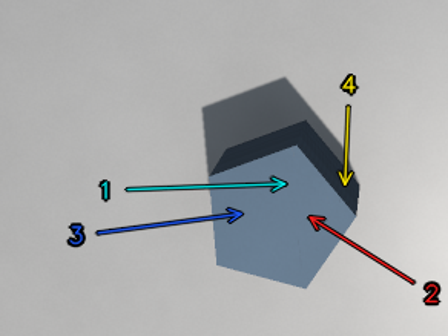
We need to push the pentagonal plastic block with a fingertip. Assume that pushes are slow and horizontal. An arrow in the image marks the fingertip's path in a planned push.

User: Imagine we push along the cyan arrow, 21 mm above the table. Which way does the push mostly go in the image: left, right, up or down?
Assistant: right

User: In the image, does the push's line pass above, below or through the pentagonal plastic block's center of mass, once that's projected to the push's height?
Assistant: Above it

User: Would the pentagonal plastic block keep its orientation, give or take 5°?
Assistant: No
